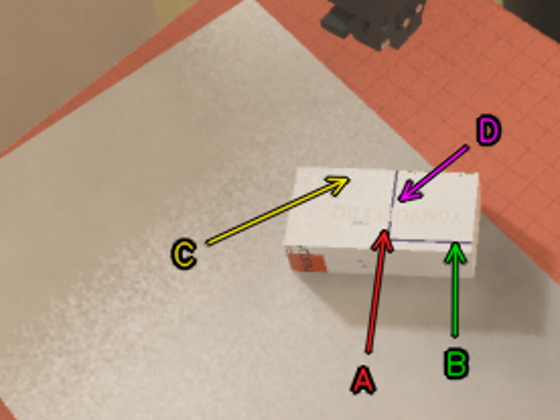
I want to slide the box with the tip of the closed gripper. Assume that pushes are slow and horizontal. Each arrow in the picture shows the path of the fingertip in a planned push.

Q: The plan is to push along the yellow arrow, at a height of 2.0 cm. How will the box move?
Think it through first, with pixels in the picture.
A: The push goes from (208, 242) to (345, 179).
In the picture, it goes mostly right.
The center of mass is at (385, 222). Projected to the push's height, it's at (383, 213).
The push's line passes above the center of mass.
Pushing right, above the center of mass, turns it clockwise.
Answer: It slides, and turns clockwise by about 30° (seen from above).
